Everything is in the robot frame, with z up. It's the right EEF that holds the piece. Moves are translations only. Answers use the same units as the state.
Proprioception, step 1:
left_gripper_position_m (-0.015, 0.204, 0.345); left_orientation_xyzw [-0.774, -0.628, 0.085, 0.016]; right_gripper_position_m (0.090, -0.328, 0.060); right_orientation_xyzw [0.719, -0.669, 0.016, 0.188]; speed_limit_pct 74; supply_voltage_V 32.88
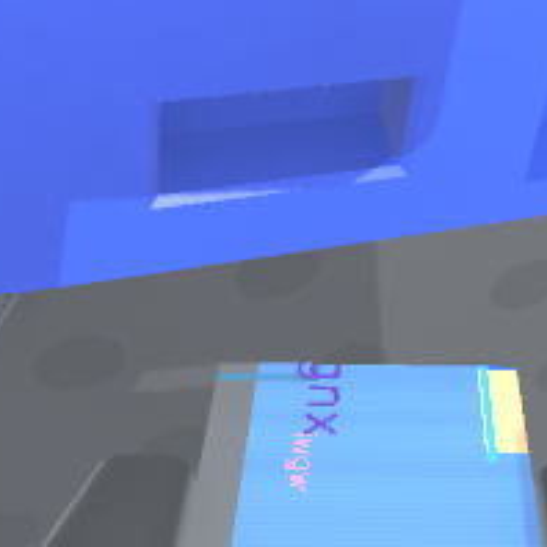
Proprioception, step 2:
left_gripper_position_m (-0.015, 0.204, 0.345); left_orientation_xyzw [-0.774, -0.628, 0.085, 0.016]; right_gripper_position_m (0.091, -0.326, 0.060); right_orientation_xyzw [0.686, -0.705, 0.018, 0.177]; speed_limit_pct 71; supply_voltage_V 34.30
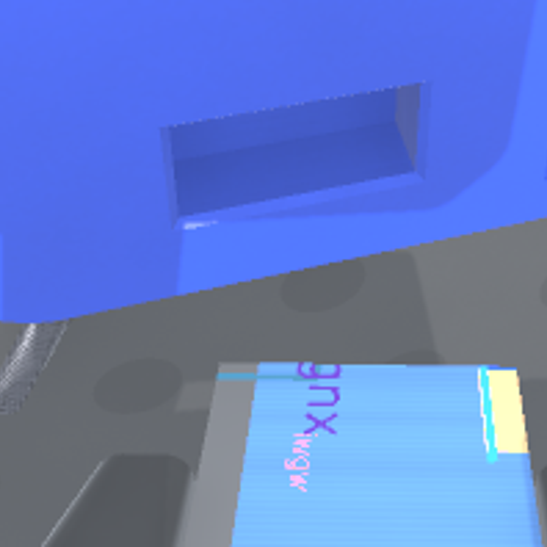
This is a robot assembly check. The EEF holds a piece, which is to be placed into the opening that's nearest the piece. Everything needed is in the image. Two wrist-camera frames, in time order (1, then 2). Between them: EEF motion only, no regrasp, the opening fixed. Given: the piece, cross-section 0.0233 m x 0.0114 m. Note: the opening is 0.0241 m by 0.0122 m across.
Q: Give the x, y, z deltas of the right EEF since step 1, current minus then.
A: (0.001, 0.002, 0.000)

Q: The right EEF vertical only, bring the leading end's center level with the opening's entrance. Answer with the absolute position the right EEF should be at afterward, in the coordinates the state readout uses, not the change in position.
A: (0.091, -0.326, 0.035)

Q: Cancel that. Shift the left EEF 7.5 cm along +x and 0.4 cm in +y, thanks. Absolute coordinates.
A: (0.060, 0.208, 0.345)

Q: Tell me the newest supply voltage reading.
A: 34.30 V
